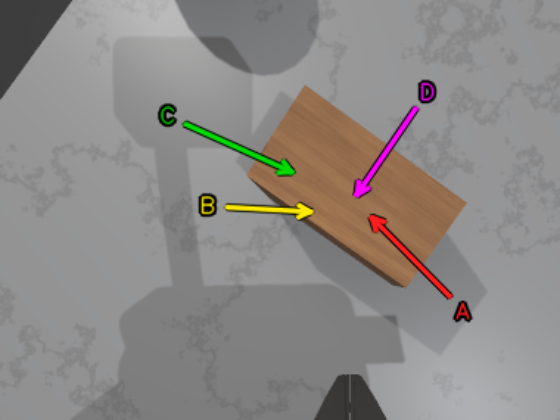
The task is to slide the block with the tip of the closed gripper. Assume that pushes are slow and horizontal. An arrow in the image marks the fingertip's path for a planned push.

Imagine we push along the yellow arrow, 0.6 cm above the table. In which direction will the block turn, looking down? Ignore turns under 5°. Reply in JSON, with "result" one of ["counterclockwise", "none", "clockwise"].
{"result": "clockwise"}
